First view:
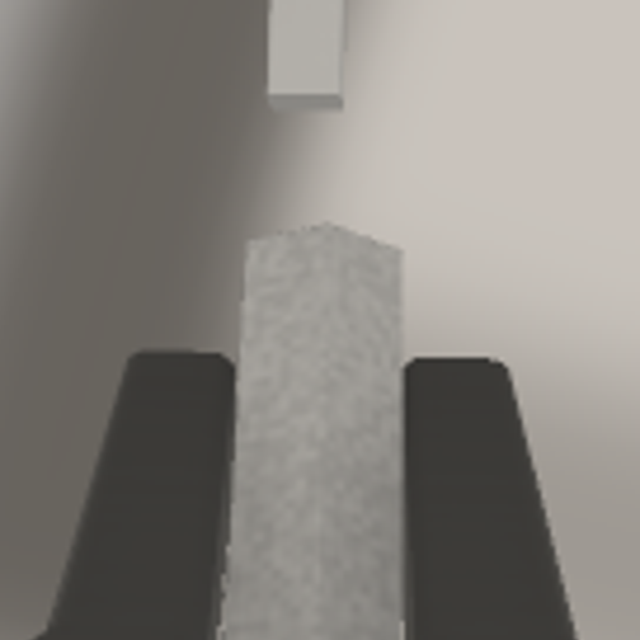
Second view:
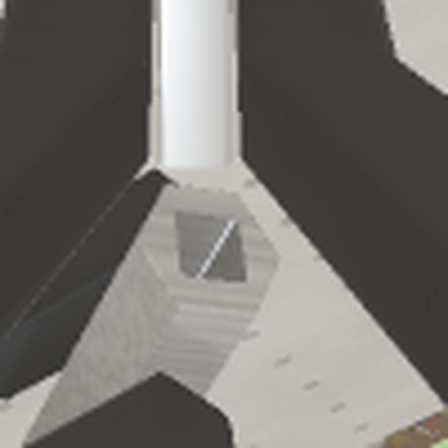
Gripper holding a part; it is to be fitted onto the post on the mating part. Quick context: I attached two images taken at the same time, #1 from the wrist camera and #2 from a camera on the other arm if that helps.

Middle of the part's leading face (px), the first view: (321,264)
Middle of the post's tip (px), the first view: (305,102)
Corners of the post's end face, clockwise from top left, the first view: (266,93), (342,95), (343,110), (271,109)
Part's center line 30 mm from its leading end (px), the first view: (310,623)
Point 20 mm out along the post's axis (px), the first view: (299,338)
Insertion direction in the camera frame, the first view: [0.02, -0.97, 0.25]
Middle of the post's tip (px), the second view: (194,137)
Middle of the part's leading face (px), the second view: (210,246)
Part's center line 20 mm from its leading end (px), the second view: (140,365)
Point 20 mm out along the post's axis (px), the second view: (195,273)
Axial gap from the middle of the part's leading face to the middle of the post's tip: 13.6 mm
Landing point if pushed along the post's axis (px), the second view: (210,152)
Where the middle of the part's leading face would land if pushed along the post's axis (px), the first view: (325,106)
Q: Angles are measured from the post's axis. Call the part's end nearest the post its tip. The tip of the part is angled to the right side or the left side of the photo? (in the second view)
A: It is angled to the right side.
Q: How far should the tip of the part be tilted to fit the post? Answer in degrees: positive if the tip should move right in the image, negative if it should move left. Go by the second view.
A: -21°
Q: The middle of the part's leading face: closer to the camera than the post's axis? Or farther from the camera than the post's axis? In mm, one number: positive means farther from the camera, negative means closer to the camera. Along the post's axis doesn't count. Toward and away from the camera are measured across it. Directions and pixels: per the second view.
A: -1.6
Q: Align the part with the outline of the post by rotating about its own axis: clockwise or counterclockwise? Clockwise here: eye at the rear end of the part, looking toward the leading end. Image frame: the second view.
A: Counterclockwise
